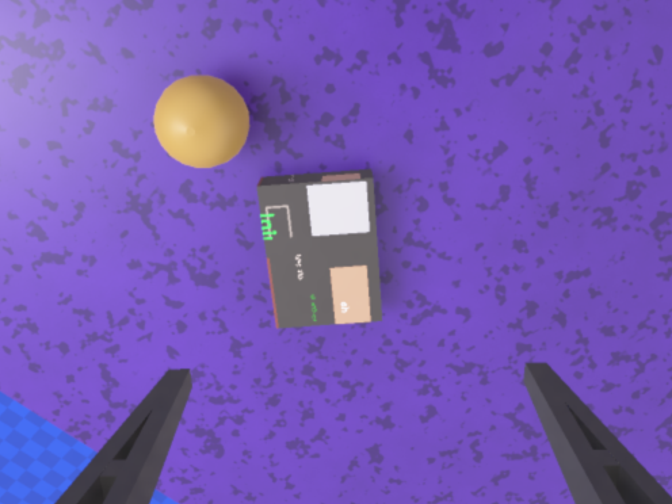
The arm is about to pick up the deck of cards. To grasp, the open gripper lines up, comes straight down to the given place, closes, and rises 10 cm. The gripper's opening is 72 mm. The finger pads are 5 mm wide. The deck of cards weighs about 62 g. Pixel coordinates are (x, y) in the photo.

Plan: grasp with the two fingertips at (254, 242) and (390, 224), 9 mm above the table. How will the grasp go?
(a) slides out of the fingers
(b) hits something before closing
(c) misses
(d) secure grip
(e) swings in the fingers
d
